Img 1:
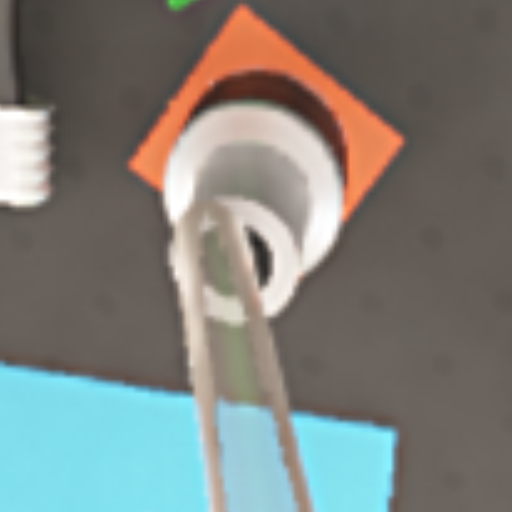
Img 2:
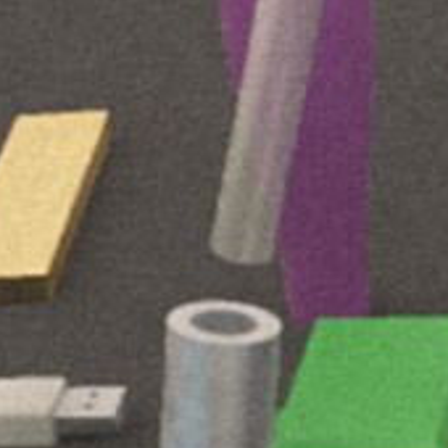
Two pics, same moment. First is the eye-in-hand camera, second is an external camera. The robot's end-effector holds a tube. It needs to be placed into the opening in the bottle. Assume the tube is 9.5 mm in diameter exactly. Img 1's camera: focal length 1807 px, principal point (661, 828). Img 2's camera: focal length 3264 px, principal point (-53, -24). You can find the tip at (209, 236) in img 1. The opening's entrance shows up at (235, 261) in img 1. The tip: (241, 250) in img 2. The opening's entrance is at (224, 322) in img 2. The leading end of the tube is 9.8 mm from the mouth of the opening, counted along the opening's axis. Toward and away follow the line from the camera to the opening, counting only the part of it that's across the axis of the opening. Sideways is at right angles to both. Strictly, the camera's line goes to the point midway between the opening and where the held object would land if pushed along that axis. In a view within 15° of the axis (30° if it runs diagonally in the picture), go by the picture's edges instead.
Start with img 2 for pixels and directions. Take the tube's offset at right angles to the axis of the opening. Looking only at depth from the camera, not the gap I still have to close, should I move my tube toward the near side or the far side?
Toward the near side.
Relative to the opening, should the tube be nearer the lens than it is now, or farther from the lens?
Nearer
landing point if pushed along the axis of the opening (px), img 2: (237, 309)
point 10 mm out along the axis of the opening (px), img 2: (227, 261)
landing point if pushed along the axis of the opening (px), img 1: (216, 216)
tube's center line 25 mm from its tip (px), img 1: (220, 292)
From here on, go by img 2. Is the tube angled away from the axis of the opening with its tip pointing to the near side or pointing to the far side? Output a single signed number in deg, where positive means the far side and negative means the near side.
5
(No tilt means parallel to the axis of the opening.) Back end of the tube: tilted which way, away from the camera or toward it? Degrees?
Toward the camera, 5°
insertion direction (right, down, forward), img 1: [-0.11, -0.55, 0.83]
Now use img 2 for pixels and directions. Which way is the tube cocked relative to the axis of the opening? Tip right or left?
left
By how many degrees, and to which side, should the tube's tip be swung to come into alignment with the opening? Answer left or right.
7 degrees, right
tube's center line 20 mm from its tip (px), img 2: (264, 133)
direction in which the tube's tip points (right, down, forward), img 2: [-0.14, 0.92, 0.36]
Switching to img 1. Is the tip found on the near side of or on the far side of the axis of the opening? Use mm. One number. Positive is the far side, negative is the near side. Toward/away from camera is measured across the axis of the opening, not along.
-5
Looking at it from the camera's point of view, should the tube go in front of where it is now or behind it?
behind
